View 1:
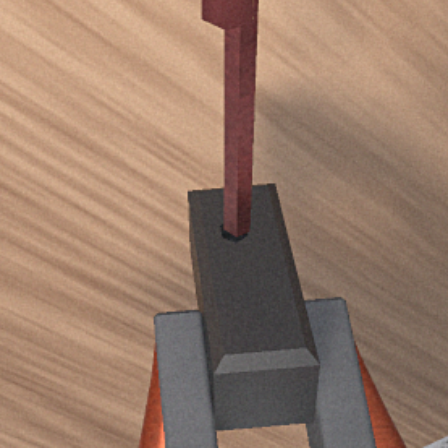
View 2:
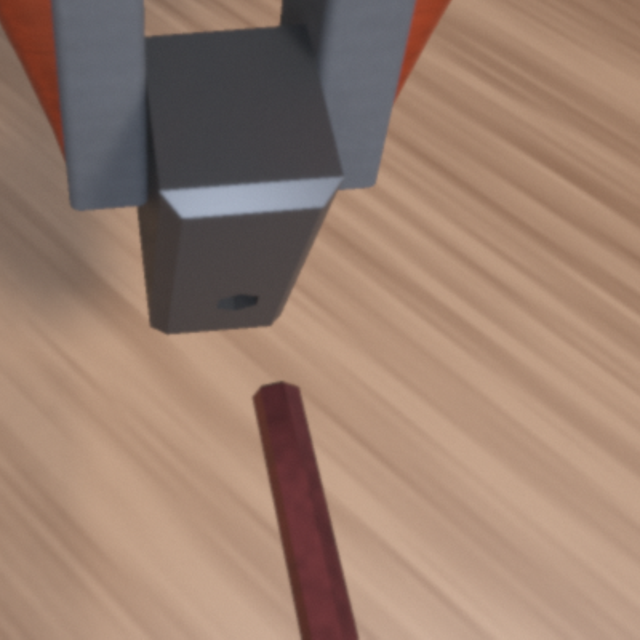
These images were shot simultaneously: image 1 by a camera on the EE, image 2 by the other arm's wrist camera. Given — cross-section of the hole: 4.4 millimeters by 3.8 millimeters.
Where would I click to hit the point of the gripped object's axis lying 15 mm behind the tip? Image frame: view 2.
(318, 589)
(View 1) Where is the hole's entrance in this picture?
(234, 230)
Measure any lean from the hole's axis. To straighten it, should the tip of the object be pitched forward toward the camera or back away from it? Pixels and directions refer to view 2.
The tip should be pitched forward toward the camera.
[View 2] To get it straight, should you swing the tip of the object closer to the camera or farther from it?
closer
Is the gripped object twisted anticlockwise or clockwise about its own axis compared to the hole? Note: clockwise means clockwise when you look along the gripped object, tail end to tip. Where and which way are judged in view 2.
clockwise
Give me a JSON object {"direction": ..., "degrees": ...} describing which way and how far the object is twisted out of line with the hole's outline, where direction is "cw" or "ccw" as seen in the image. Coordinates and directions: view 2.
{"direction": "cw", "degrees": 12}
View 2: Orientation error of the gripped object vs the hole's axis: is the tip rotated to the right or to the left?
left
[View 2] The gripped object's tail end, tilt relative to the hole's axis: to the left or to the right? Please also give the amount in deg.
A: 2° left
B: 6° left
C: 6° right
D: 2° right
D
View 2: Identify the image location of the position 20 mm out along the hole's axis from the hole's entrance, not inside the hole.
(274, 530)
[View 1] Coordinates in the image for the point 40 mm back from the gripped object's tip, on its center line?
(241, 13)
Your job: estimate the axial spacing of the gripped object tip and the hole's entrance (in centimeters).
1.02 cm
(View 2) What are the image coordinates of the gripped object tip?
(274, 389)
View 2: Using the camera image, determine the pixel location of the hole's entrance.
(237, 302)
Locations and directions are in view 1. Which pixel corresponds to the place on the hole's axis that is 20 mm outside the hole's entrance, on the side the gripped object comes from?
(234, 133)
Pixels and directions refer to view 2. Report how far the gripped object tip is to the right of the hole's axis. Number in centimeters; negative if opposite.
0.19
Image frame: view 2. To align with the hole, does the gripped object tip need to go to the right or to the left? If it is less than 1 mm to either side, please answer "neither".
left
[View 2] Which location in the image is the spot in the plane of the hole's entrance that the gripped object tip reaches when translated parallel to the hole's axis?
(254, 273)
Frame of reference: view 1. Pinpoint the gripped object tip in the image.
(237, 224)
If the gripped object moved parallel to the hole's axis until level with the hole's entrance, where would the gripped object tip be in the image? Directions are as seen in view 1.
(236, 271)
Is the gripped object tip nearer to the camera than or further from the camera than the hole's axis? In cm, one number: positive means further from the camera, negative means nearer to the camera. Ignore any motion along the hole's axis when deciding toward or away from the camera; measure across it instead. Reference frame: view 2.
-0.67
